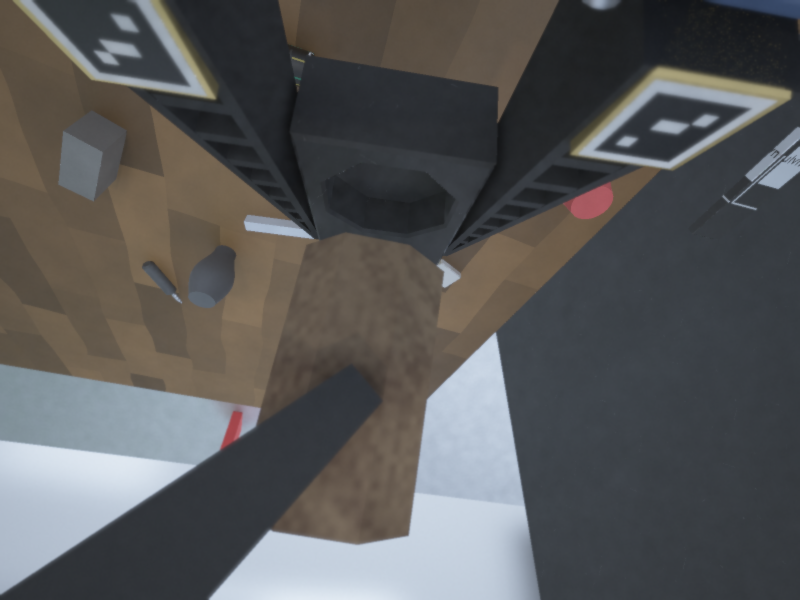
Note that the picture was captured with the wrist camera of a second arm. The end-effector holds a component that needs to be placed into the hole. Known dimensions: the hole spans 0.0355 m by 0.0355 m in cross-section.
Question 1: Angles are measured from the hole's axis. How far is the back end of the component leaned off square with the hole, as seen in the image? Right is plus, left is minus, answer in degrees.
-4°
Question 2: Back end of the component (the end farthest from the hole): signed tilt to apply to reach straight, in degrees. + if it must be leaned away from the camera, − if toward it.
3°
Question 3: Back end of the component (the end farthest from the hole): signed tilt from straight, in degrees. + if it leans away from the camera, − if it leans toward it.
-3°
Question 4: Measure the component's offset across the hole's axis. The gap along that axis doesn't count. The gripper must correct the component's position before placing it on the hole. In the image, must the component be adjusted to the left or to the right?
To the right
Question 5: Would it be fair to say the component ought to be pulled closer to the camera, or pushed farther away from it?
pushed
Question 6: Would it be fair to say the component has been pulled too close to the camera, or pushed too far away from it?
pulled
